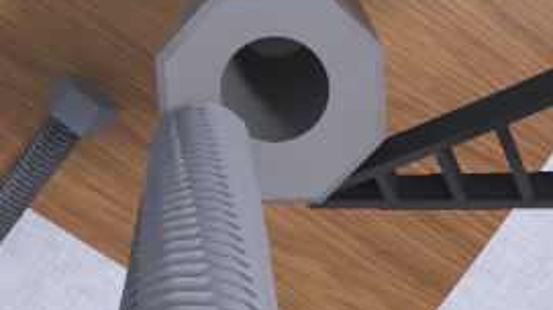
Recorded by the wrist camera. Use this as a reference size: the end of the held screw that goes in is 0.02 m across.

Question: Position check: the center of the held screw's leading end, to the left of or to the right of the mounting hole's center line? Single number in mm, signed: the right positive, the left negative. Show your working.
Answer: Tip at [201, 150], mounting hole at [274, 90]
Gap along the axis ≈ 0.8 mm
Pushed straight in, it lands at [202, 149]
Its miss has a component of 62.8 px to the left
Scale that way ≈ 5.26 px/mm
Offset = 62.8 / 5.26 = 11.9 mm
Answer: -11.9

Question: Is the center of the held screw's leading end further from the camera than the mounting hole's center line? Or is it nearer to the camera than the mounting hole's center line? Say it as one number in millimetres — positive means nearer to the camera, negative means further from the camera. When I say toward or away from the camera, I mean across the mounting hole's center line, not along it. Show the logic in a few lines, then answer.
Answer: Tip at [201, 150], mounting hole at [274, 90]
Gap along the axis ≈ 0.8 mm
Pushed straight in, it lands at [202, 149]
Its miss has a component of 69.1 px further from the camera
Scale that way ≈ 5.03 px/mm
Offset = 69.1 / 5.03 = 13.7 mm
Answer: -13.7

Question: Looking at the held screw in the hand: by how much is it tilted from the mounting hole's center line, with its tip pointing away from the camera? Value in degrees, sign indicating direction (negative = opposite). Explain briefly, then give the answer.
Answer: Tip at [201, 150]
50 mm back along its center line: [199, 259]
If it were straight, that would be at [173, 261]
The difference has a component of 6.3 px nearer to the camera
At about 6.34 px/mm, that's 6.3 / 6.34 = 1.0 mm
Its back end leans asin(1.0 / 50) = 1° that way, so its tip points further from the camera
Answer: 1

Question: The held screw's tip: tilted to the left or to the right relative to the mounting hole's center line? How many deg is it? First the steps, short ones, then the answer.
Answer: Tip at [201, 150]
50 mm back along its center line: [199, 259]
If it were straight, that would be at [173, 261]
The difference has a component of 25.9 px to the right
At about 7.11 px/mm, that's 25.9 / 7.11 = 3.6 mm
Its back end leans asin(3.6 / 50) = 4° that way, so its tip points to the left
Answer: 4° left
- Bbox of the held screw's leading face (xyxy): [155, 105, 248, 194]
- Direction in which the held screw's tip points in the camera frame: [0.03, -0.17, 0.99]
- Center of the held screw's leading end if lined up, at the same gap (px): [274, 91]
